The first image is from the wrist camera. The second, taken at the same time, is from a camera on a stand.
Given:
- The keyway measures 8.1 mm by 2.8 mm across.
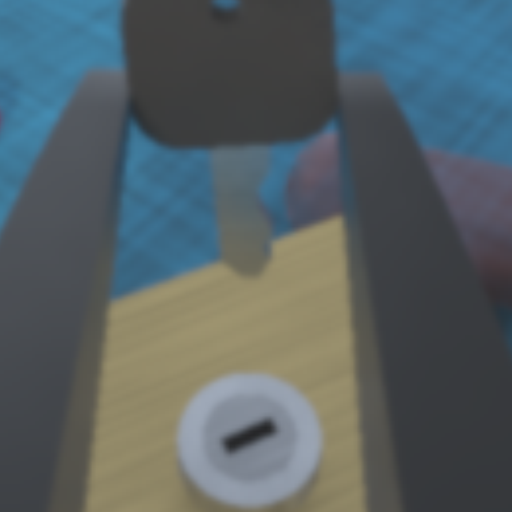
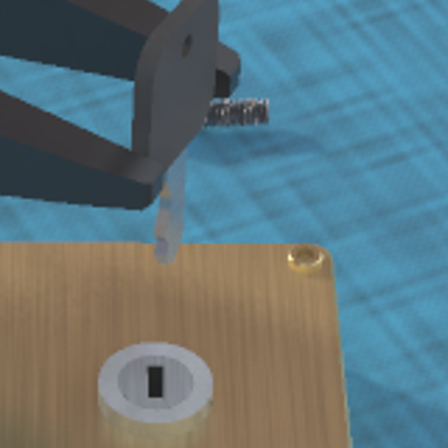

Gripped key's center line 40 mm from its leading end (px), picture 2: (176, 60)
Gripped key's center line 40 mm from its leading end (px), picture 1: (228, 23)
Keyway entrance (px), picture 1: (249, 436)
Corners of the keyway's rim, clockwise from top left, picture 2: (147, 366), (163, 366), (164, 398), (148, 398)
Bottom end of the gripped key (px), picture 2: (166, 260)
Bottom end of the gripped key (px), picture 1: (251, 270)
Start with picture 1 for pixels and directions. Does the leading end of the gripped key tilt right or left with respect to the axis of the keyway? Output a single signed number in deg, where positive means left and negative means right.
-5
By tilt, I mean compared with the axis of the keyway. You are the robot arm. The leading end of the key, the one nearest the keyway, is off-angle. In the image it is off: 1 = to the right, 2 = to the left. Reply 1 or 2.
1
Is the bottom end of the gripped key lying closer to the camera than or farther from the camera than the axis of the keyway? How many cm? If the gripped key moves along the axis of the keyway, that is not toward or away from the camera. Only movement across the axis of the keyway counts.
Farther, 0.08 cm
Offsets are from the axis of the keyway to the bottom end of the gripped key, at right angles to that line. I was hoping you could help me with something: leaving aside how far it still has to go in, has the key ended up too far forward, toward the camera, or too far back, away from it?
back
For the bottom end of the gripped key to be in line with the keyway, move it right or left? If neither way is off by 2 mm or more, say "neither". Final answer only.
neither
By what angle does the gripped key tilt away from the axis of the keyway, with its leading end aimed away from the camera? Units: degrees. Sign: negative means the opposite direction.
2
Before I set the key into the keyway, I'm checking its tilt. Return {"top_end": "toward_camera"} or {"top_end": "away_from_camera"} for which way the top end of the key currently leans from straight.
{"top_end": "toward_camera"}
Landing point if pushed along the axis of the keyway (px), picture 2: (161, 382)
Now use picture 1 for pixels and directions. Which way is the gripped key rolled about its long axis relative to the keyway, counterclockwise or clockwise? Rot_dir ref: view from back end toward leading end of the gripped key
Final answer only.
Clockwise
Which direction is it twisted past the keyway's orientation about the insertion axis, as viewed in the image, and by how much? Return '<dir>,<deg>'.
clockwise,26
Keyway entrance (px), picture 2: (155, 382)
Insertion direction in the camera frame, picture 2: [-0.04, 0.72, 0.69]
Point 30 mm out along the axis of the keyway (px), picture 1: (255, 270)
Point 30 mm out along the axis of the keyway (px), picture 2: (160, 256)
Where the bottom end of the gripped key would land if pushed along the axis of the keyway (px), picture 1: (246, 430)
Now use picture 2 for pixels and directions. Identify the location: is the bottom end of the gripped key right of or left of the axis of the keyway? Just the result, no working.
Right
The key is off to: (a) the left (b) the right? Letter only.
b
